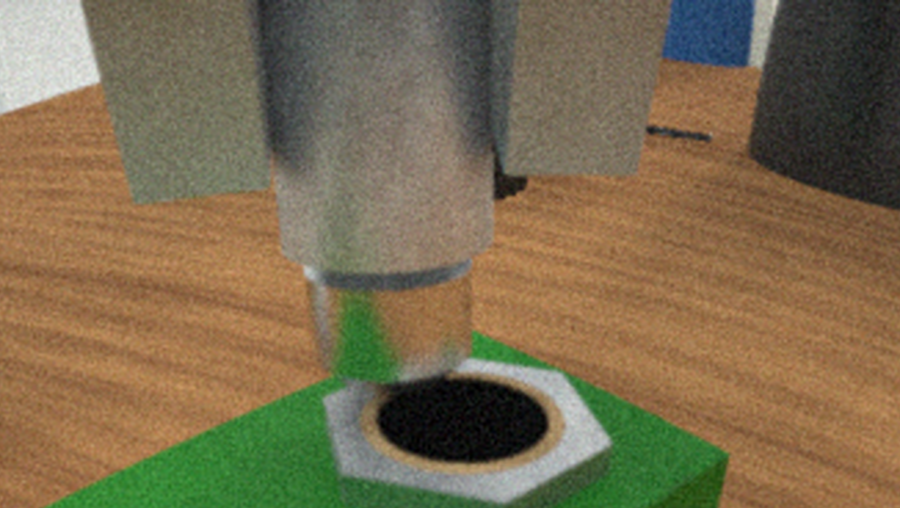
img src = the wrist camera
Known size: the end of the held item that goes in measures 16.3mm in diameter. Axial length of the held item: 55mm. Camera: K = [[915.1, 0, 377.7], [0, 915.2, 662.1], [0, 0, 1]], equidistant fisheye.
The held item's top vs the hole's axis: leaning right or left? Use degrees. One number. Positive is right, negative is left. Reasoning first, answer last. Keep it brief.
Leading end at (393, 369)
30 mm back along its center line: (378, 78)
If it were straight, that would be at (381, 80)
The difference has a component of 3.6 px left
At about 11.32 px/mm, that's 3.6 / 11.32 = 0.3 mm
Its top leans asin(0.3 / 30) = 1° that way, so its leading end points right
Answer: -1

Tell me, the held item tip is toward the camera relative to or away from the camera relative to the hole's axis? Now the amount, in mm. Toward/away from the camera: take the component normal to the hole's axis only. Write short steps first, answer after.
Leading end at (393, 369), hole at (462, 417)
Gap along the axis ≈ 1.8 mm
Pushed straight in, it lands at (393, 384)
Its miss has a component of 33.9 px away from the camera
Scale that way ≈ 4.78 px/mm
Offset = 33.9 / 4.78 = 7.1 mm
Answer: Away, 7.1 mm

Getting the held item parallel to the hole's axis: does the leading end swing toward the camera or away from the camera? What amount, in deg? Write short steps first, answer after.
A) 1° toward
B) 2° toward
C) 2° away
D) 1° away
Leading end at (393, 369)
30 mm back along its center line: (378, 78)
If it were straight, that would be at (381, 80)
The difference has a component of 1.9 px away from the camera
At about 1.7 px/mm, that's 1.9 / 1.7 = 1.1 mm
Its top leans asin(1.1 / 30) = 2° that way, so its leading end points toward the camera
Answer: C

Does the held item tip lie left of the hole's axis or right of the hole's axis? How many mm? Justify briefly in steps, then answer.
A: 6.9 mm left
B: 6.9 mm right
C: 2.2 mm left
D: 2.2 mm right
Leading end at (393, 369), hole at (462, 417)
Gap along the axis ≈ 1.8 mm
Pushed straight in, it lands at (393, 384)
Its miss has a component of 68.4 px left
Scale that way ≈ 9.98 px/mm
Offset = 68.4 / 9.98 = 6.9 mm
Answer: A
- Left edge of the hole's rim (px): (375, 418)
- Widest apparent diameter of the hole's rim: 174 px
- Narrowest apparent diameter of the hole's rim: 86 px
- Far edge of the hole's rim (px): (459, 377)
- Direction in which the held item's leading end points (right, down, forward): [0.05, 0.73, 0.68]
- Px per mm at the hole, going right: 10.3
